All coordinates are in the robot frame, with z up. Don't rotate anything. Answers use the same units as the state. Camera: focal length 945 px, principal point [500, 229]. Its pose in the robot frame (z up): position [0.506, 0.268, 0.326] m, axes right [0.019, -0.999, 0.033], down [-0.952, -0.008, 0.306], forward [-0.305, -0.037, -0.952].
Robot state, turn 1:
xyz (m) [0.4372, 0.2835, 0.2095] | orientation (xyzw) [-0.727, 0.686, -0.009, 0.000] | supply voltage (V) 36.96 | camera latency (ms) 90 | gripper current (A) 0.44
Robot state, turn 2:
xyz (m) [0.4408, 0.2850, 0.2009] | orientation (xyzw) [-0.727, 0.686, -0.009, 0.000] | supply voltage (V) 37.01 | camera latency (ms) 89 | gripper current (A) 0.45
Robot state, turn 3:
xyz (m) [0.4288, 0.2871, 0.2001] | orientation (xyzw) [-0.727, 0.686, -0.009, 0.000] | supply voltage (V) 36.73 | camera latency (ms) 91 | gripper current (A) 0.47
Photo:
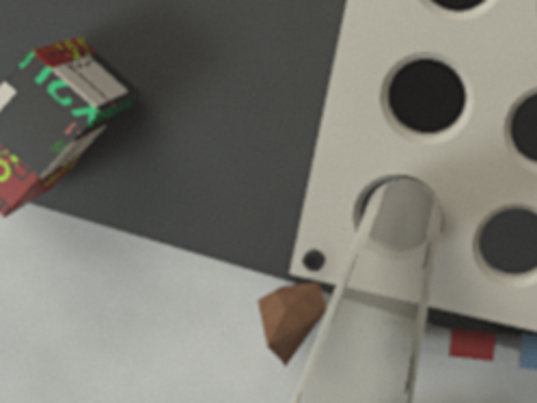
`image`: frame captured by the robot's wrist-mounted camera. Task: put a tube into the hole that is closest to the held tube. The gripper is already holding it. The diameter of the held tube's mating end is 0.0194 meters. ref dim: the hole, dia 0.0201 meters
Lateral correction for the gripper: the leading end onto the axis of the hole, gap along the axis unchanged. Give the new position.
[0.4274, 0.2890, 0.2001]
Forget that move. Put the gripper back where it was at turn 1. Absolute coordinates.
[0.4372, 0.2835, 0.2095]
